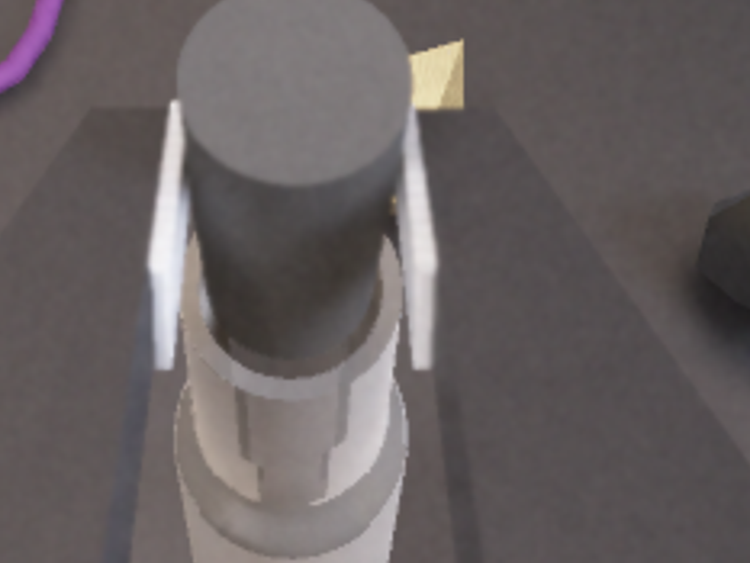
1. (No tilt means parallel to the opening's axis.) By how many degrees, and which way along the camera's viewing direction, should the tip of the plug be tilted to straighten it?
3° away from the camera
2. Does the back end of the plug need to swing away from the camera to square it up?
No
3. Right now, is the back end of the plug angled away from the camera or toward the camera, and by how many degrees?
Away from the camera, 3 degrees
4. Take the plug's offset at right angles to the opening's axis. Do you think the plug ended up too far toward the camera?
Yes
